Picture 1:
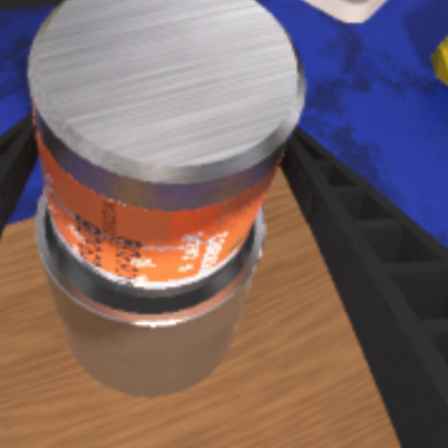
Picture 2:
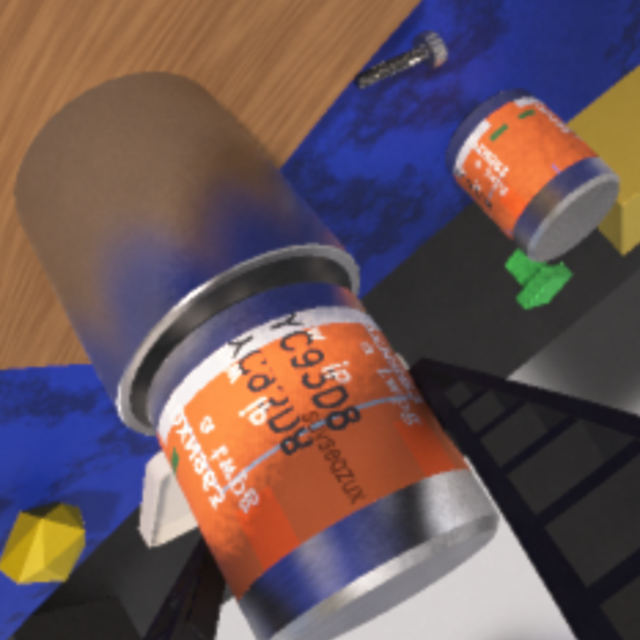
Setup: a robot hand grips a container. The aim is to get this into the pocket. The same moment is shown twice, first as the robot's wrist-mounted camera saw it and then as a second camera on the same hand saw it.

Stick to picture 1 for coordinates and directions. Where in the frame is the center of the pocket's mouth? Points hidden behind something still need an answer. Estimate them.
(150, 216)

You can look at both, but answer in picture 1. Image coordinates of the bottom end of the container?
(150, 206)

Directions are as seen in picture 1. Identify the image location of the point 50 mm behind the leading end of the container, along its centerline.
(167, 73)

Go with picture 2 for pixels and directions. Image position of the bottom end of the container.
(254, 360)

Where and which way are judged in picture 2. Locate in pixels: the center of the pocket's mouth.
(245, 350)

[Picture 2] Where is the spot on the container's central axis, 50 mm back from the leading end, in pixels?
(375, 572)

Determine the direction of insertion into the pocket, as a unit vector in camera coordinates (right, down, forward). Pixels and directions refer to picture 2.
[-0.55, -0.80, 0.24]

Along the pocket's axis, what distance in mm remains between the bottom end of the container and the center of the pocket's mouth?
2.5 mm

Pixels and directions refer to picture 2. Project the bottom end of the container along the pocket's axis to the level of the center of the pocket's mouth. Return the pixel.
(248, 352)

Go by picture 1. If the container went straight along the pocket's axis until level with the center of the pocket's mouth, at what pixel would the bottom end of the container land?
(149, 211)

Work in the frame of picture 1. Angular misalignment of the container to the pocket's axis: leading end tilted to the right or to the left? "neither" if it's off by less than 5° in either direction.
neither

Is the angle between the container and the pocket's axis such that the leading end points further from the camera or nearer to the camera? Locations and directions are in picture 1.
further

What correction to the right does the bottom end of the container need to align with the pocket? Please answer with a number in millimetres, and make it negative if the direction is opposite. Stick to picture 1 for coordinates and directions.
0.1

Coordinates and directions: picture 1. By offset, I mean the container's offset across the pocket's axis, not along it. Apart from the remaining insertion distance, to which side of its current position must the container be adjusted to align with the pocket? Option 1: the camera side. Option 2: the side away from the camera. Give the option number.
1

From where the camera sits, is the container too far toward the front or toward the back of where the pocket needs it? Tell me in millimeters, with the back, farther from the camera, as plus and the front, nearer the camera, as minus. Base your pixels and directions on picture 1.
+1.6 mm

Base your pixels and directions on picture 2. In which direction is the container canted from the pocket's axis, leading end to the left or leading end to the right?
right

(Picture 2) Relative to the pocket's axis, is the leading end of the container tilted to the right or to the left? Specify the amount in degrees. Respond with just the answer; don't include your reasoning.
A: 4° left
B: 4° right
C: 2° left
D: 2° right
B
